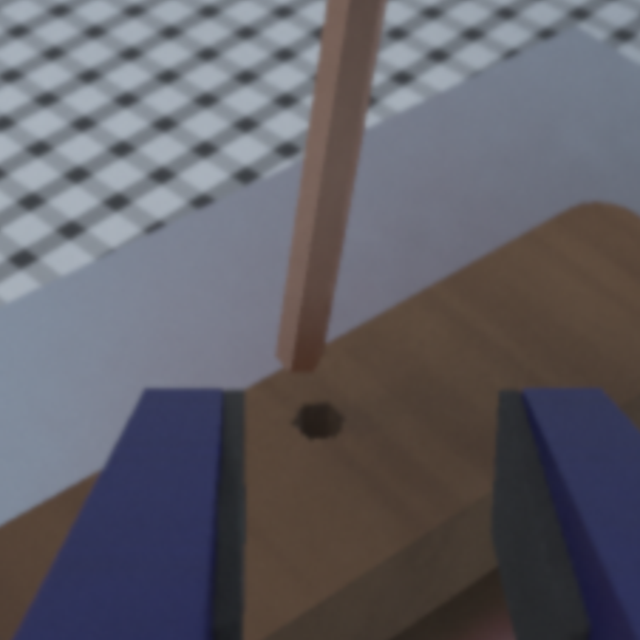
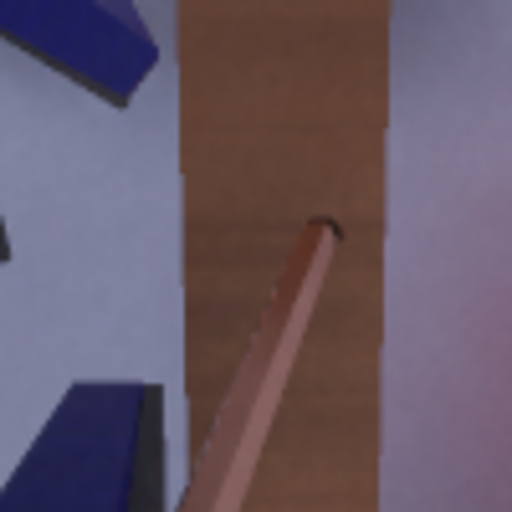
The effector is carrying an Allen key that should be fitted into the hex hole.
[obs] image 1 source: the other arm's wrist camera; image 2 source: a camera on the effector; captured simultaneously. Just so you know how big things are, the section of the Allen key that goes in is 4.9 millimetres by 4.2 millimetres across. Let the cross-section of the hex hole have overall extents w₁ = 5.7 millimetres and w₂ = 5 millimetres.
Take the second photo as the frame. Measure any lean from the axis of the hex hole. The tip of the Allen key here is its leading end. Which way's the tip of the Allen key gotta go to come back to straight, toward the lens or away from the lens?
Toward

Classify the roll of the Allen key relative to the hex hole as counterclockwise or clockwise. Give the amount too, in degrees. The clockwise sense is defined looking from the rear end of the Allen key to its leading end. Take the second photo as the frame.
0°

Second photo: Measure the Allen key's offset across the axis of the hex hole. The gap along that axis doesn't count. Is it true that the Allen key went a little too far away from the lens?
No

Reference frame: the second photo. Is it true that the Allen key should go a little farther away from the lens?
Yes

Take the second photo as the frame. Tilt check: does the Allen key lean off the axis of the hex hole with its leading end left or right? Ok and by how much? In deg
right, 9°

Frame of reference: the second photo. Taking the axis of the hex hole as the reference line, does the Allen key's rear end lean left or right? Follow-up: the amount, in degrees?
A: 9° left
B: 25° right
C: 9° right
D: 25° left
A

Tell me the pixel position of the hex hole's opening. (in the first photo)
(319, 419)

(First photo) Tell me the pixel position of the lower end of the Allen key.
(299, 356)

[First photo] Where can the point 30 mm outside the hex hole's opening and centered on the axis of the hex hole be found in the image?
(329, 201)

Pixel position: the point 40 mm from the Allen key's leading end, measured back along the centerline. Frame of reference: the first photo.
(346, 64)

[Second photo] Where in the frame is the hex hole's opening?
(321, 235)

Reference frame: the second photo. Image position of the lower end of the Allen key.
(317, 238)

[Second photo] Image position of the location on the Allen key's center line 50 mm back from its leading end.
(252, 399)

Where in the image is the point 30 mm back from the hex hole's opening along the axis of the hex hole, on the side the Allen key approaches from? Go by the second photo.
(332, 323)

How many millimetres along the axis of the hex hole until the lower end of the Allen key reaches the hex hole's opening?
12.6 mm

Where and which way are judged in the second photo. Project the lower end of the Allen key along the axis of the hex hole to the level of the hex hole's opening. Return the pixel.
(313, 206)

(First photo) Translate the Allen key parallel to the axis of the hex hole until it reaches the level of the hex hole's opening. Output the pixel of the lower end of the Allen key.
(295, 442)

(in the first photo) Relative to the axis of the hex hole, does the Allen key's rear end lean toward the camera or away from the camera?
toward

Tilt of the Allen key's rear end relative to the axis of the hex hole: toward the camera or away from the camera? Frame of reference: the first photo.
toward
